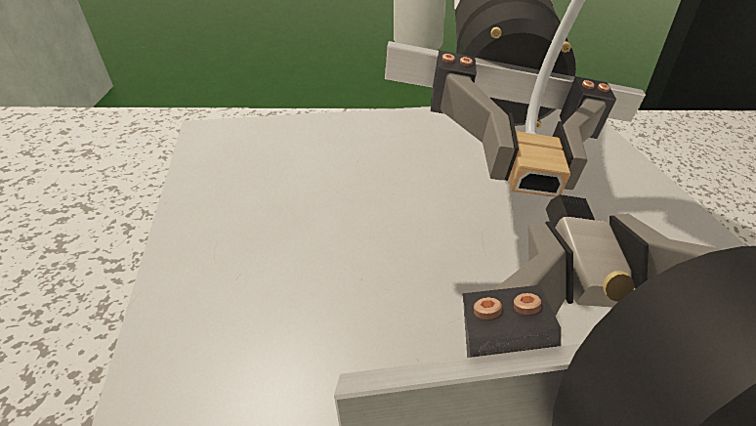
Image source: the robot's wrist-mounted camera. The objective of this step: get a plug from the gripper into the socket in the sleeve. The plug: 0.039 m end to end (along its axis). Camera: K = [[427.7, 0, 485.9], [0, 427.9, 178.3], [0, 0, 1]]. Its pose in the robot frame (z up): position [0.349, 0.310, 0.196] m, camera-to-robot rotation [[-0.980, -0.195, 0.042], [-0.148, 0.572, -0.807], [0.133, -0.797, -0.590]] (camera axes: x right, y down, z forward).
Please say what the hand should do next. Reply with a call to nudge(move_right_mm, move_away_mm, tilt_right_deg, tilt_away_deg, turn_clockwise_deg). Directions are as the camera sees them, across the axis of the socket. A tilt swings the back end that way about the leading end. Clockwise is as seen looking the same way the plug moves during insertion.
nudge(-7.8, -3.9, -4, -2, -5)
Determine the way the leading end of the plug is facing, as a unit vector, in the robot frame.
[0.29, -0.95, 0.08]
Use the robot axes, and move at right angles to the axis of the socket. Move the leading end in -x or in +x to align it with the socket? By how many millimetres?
8.6 mm +x
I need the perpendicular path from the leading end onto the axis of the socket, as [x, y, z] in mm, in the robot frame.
[8.6, 1.9, 0.4]
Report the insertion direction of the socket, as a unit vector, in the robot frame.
[0.22, -0.97, 0.08]
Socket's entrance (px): [540, 183]
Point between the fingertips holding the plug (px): [579, 240]
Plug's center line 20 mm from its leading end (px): [585, 247]
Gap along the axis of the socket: 9.7 mm
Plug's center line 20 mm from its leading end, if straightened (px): [580, 247]
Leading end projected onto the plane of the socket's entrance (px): [562, 185]
